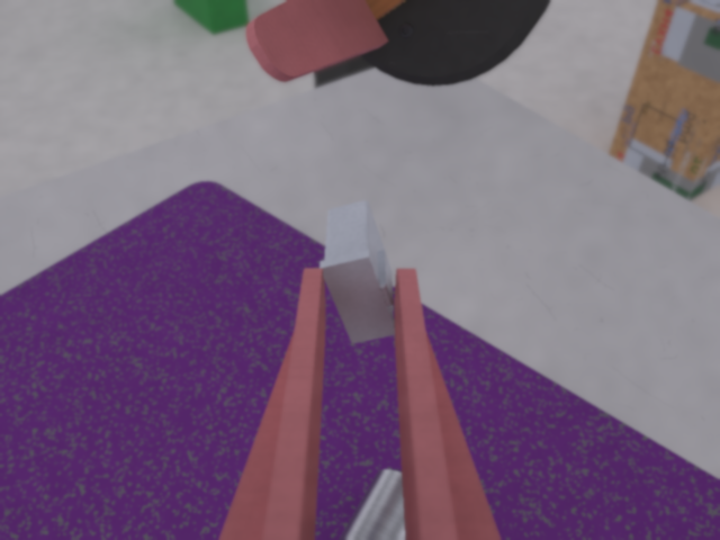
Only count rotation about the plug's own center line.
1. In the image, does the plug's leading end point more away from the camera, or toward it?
away

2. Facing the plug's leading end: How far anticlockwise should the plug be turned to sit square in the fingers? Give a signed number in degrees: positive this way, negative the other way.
16.6

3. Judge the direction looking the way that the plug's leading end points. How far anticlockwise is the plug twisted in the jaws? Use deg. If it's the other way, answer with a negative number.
16.6
